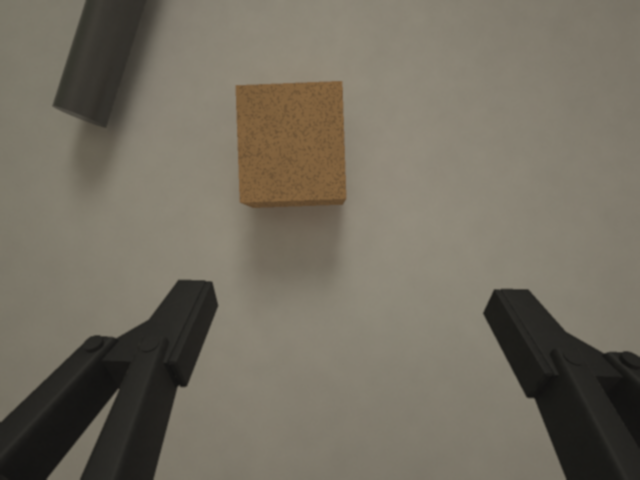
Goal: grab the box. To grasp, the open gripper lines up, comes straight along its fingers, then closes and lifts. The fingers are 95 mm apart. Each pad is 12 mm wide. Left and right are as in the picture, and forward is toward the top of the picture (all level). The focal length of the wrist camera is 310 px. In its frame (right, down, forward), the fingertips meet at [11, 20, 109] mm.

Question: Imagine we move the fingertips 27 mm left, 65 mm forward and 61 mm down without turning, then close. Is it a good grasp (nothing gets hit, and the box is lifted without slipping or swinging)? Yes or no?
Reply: Yes

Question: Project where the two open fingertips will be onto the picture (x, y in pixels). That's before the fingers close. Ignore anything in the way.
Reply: [205, 154] and [378, 158]

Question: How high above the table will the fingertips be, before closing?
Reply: 28 mm
